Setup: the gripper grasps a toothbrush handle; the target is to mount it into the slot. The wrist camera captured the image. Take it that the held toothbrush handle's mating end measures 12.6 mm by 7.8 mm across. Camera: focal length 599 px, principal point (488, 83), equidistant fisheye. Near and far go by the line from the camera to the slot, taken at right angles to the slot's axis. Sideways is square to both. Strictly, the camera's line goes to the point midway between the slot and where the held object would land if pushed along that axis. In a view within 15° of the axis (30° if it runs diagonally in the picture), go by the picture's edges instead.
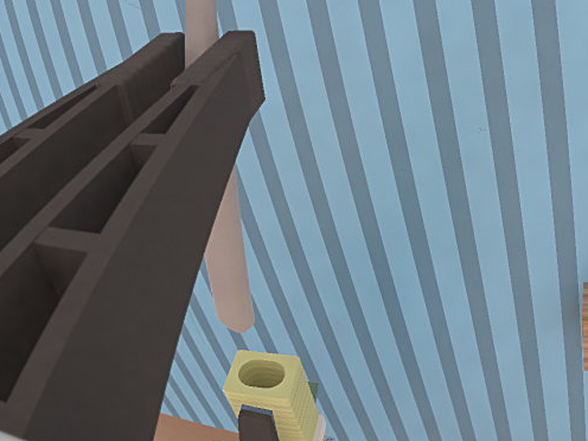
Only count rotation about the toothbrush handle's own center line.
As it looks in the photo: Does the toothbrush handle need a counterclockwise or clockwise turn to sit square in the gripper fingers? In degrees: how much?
Counterclockwise, 14 deg
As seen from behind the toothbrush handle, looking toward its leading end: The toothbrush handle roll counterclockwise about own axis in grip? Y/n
No
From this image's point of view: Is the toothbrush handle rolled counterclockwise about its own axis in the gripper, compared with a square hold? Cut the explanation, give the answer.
No
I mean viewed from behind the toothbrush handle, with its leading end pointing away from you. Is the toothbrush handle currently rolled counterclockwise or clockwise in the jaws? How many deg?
Clockwise, 14 deg
